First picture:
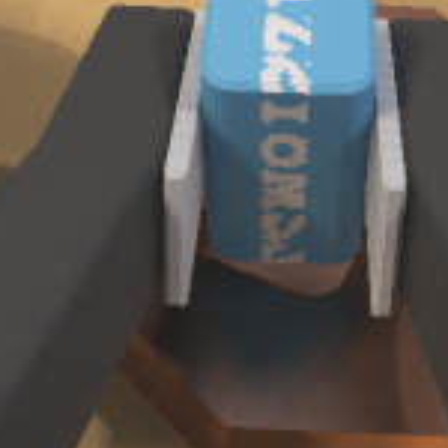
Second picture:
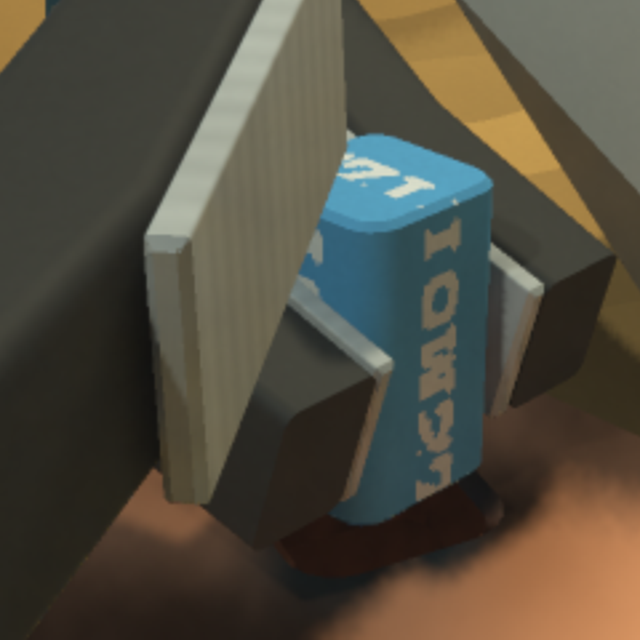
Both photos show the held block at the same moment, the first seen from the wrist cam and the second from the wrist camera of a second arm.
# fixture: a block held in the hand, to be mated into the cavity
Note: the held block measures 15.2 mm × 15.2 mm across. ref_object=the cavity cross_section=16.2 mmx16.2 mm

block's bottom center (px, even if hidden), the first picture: [285, 201]
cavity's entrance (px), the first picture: [288, 206]
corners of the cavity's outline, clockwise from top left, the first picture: [249, 127], [387, 178], [332, 297], [183, 237]
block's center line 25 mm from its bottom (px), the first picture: [289, 28]
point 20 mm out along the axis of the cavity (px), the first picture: [301, 70]
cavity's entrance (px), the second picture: [369, 495]
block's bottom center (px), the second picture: [365, 468]
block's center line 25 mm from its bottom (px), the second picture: [374, 185]
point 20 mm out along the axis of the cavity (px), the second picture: [375, 277]
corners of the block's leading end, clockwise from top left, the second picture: [243, 471], [366, 410], [485, 465], [364, 532]
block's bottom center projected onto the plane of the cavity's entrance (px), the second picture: [364, 489]
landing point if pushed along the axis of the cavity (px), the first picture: [284, 213]

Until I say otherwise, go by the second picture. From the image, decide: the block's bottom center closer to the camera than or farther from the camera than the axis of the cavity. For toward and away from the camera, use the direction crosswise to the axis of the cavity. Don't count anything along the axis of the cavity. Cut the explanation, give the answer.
farther

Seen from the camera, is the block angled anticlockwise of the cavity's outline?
Yes

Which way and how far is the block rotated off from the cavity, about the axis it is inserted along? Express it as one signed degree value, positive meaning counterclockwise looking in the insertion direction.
+21°

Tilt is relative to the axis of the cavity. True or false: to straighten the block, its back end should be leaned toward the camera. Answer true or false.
true

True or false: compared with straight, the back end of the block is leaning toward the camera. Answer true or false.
false

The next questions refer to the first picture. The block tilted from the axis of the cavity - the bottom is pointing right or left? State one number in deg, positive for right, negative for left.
3

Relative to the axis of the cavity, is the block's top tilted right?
no

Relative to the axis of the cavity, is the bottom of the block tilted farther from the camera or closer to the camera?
farther

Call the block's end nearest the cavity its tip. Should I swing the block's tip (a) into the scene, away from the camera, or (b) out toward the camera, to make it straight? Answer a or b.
b
